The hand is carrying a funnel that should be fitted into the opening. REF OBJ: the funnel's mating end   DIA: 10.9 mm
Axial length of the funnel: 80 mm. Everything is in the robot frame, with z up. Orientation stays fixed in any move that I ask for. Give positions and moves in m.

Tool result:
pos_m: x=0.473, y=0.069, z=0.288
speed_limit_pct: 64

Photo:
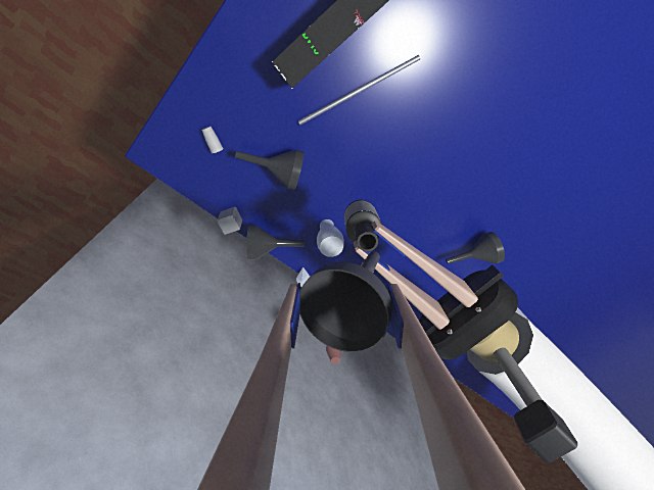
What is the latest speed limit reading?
64%
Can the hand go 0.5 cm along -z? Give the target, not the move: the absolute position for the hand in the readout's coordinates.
x=0.473, y=0.069, z=0.283
